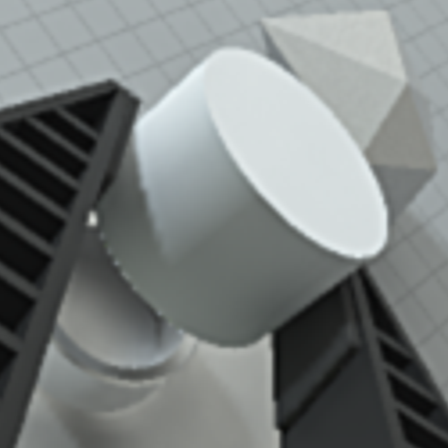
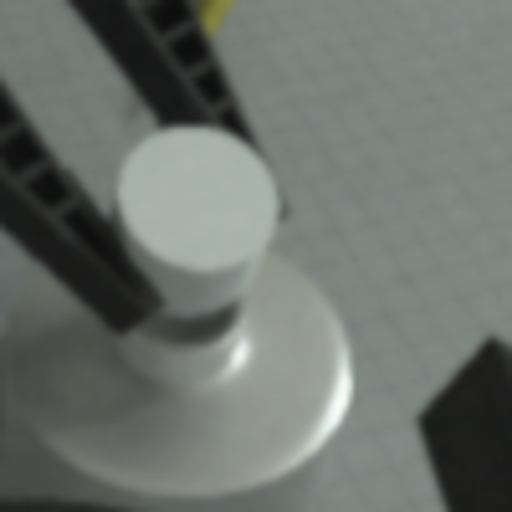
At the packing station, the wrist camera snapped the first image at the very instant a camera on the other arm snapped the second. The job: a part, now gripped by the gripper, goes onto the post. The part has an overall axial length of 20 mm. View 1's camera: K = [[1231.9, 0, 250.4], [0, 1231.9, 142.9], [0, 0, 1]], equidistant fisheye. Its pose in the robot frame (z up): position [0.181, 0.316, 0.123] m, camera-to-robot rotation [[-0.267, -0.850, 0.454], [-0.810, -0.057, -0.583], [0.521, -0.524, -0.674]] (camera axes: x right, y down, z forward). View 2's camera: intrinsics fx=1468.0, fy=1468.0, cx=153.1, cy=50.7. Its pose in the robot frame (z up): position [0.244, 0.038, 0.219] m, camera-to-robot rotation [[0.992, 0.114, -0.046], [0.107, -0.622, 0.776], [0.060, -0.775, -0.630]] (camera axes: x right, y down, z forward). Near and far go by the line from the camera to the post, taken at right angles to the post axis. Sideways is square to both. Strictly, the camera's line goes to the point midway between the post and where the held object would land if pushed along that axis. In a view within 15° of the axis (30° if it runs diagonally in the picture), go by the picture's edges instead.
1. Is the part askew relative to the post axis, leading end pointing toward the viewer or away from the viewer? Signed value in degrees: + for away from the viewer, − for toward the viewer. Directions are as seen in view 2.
16

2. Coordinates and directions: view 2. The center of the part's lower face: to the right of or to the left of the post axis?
Left

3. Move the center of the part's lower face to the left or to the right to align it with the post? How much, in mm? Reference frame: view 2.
Right, 1 mm

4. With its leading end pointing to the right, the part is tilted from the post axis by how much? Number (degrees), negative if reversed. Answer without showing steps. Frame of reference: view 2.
-7
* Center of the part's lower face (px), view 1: (184, 245)
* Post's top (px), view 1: (118, 294)
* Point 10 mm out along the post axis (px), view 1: (153, 259)
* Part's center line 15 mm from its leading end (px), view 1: (269, 174)
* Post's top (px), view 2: (181, 302)
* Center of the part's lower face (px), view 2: (181, 245)
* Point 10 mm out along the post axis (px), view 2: (185, 268)
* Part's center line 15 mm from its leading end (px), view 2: (194, 209)
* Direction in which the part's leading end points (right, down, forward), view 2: [-0.15, 0.56, 0.82]
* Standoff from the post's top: 17 mm
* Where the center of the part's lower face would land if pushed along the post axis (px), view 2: (175, 303)
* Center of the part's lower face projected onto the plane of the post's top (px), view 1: (123, 303)
